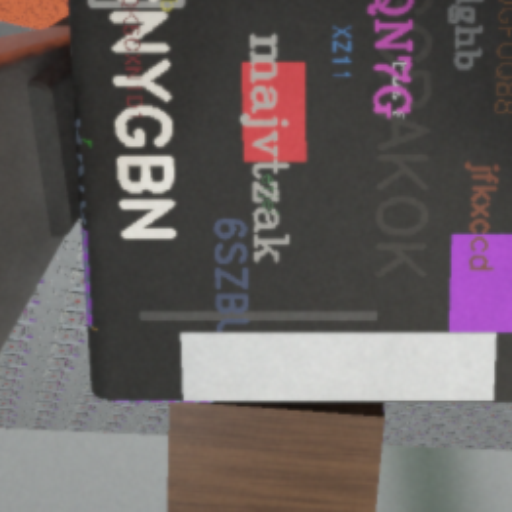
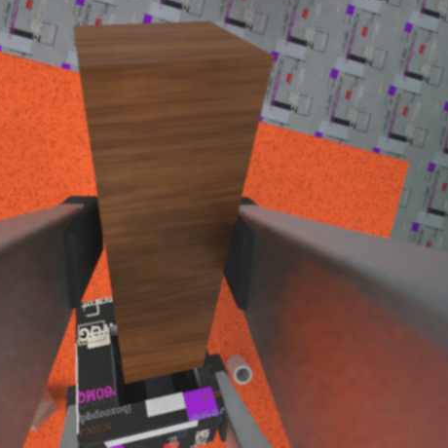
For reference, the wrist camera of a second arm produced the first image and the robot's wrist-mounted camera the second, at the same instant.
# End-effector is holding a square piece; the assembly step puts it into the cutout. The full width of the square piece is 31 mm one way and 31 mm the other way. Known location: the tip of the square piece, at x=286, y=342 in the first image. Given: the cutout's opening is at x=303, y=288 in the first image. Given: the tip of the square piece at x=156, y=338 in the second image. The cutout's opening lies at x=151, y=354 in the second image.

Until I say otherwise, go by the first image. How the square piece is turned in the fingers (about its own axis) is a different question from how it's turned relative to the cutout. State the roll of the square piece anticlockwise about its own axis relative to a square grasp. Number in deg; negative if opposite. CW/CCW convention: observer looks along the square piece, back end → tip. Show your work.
Across its tip, its midline runs from x=194, y=335 to x=379, y=349
Square in the fingers, that would run from x=191, y=348 to x=376, y=336
So it's rolled about 13° anticlockwise
Answer: 13

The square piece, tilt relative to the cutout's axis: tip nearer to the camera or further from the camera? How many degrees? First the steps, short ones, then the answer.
Tip at x=286, y=342
30 mm back along its center line: x=277, y=494
If it were straight, that would be at x=288, y=501
The difference has a component of 6.8 px further from the camera
At about 4.67 px/mm, that's 6.8 / 4.67 = 1.5 mm
Its back end leans asin(1.5 / 30) = 3° that way, so its tip points nearer to the camera
Answer: Nearer, 3 degrees

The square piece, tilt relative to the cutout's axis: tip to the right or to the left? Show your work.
Tip at x=286, y=342
30 mm back along its center line: x=277, y=494
If it were straight, that would be at x=288, y=501
The difference has a component of 10.9 px to the left
At about 5.72 px/mm, that's 10.9 / 5.72 = 1.9 mm
Its back end leans asin(1.9 / 30) = 4° that way, so its tip points to the right
Answer: Right

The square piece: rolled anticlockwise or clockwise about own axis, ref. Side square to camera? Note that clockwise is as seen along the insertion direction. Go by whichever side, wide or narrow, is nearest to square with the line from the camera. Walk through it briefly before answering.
Across its tip, its midline runs from x=194, y=335 to x=379, y=349
Square to the camera, that would run from x=193, y=338 to x=378, y=346
So it's rolled about 3° anticlockwise
Answer: Anticlockwise

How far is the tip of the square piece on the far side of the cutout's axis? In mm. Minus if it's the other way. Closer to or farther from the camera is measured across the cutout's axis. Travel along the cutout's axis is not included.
2.1
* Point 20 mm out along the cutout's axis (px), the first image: x=304, y=400
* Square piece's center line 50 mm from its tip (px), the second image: x=156, y=259
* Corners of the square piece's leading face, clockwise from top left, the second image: x=115, y=313, x=181, y=301, x=202, y=366, x=125, y=383
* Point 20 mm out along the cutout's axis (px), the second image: x=148, y=333
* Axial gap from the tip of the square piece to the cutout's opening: 10.7 mm
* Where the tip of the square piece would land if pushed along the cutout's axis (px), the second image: x=157, y=349
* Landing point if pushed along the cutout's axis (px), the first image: x=286, y=282

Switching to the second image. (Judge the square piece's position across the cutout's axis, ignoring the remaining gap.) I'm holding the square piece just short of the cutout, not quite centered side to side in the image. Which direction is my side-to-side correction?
Leftward.
